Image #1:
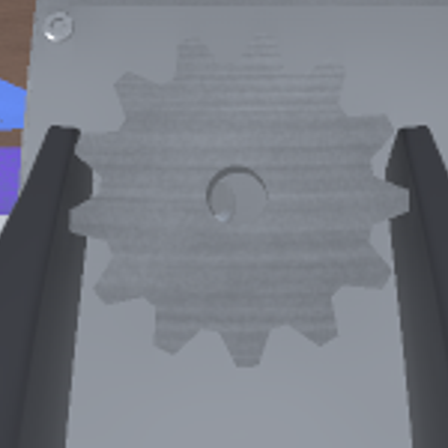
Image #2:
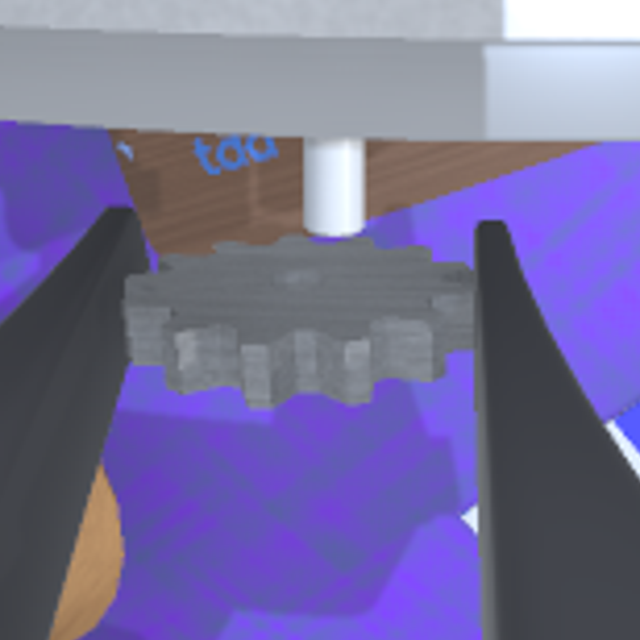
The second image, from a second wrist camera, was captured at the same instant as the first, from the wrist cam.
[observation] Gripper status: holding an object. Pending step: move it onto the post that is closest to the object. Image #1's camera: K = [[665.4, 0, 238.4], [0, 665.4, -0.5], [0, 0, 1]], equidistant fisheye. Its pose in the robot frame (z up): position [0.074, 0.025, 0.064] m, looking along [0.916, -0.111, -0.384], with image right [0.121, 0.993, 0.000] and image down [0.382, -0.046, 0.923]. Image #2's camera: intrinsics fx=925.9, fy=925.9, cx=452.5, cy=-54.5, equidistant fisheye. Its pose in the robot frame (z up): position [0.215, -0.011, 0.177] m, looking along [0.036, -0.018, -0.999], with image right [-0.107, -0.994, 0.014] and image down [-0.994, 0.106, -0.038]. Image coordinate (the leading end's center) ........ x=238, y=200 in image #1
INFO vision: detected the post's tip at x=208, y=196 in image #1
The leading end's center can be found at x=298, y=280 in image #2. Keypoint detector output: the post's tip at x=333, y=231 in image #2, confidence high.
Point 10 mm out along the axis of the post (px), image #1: x=205, y=190
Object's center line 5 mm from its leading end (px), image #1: x=237, y=197
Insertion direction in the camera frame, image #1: [0.00, 0.38, 0.92]
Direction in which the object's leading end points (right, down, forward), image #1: [0.03, 0.38, 0.93]
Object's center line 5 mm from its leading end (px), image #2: x=300, y=314
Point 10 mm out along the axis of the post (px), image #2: x=334, y=298
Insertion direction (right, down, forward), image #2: [0.01, -1.00, 0.04]
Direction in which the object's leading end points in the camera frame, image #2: [-0.02, -1.00, 0.05]
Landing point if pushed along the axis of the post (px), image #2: x=297, y=232
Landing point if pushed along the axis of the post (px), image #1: x=238, y=204

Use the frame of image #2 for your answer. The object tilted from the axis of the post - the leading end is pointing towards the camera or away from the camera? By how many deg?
Away, 1°

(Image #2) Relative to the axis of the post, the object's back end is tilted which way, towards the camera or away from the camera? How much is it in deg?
Towards, 1°

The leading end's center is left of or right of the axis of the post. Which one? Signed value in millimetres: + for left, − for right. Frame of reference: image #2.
5.0

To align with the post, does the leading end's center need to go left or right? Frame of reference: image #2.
Right

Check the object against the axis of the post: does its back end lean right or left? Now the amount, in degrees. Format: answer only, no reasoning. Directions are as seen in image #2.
Right, 2°

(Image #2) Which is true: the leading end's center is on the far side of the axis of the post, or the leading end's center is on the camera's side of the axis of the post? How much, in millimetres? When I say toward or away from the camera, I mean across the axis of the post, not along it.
Camera's side, 0.6 mm

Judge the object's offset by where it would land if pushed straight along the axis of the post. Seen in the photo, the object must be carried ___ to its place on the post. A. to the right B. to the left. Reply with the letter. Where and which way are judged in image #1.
B
